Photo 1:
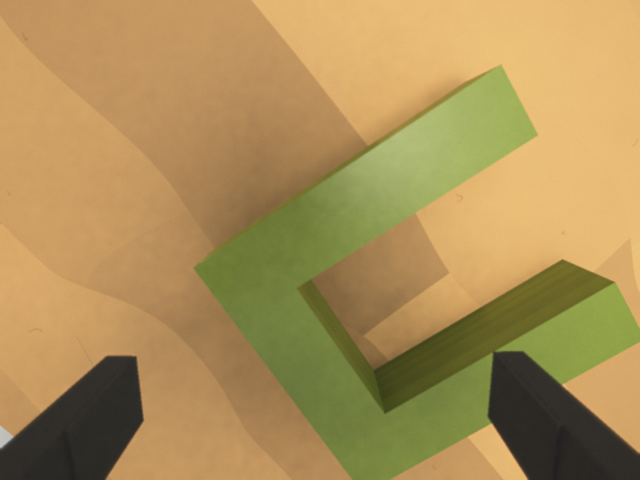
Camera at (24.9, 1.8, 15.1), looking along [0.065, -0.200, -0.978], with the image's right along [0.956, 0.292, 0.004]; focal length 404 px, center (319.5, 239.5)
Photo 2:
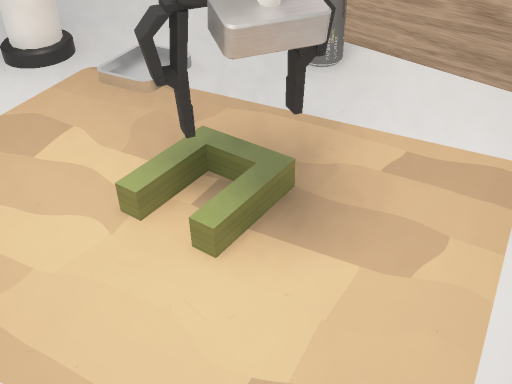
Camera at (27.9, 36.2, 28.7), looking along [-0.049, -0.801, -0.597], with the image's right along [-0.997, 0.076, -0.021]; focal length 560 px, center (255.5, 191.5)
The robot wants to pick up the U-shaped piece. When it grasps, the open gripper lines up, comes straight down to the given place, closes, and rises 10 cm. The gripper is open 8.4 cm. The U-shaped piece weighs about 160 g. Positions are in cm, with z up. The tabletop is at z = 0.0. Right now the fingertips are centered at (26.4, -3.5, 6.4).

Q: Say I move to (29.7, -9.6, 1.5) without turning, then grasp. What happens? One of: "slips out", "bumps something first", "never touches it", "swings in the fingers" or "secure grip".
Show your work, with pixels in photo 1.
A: Open fingertips: (244, 473) and (457, 470)
Their height above the table: 1.5 cm
Way in: clear.
The fingers overlap it by 1.4 cm from their tips.
They meet a corner or a slope.
That's too steep for friction to hold.
Answer: slips out
